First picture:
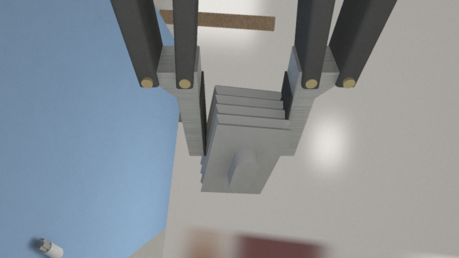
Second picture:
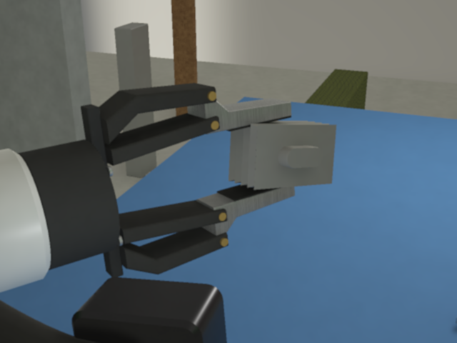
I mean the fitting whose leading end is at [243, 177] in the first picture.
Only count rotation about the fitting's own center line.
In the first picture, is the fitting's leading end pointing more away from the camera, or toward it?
Toward
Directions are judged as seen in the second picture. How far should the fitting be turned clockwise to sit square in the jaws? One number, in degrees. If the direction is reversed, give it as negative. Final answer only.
-11
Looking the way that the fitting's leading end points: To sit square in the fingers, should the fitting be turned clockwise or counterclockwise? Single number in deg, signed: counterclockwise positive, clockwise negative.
-11
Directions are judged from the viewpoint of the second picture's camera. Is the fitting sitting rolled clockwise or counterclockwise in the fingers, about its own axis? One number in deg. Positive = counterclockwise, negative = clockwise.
-11
